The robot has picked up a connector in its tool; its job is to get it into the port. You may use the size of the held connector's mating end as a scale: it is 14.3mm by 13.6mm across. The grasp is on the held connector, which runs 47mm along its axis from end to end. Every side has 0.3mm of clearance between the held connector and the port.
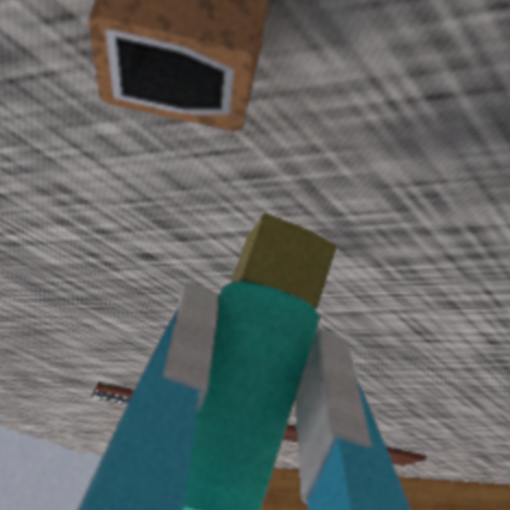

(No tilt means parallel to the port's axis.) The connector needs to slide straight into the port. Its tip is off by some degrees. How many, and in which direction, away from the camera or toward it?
3 degrees, toward the camera.

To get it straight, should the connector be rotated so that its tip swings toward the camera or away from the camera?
Away from the camera

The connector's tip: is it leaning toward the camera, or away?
toward

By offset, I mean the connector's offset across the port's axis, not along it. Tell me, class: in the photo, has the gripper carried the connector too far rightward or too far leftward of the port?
It has carried it too far rightward.

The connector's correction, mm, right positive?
-22.8 mm

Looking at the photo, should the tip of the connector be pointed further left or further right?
It should be pointed further left.

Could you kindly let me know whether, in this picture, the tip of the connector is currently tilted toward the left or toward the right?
The tip is tilted toward the right.

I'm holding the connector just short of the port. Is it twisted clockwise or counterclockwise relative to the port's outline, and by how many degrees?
Clockwise, 8 degrees.

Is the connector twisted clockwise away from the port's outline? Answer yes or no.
Yes

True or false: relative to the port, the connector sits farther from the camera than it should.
True

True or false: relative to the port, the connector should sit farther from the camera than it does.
False

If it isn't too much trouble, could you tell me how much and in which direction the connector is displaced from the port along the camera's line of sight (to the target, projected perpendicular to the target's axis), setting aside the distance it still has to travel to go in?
35.9 mm away from the camera
